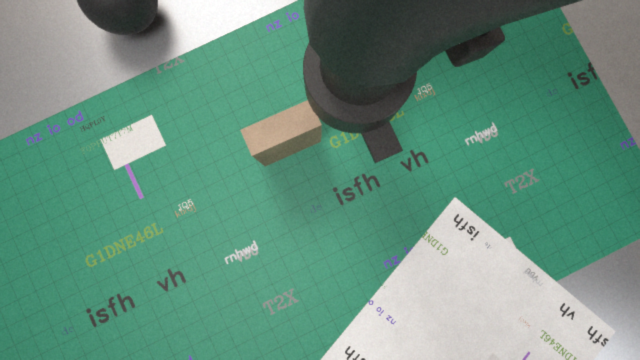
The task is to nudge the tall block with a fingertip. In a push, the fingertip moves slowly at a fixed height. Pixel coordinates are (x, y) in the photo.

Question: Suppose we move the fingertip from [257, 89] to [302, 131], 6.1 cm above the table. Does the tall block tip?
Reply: Yes
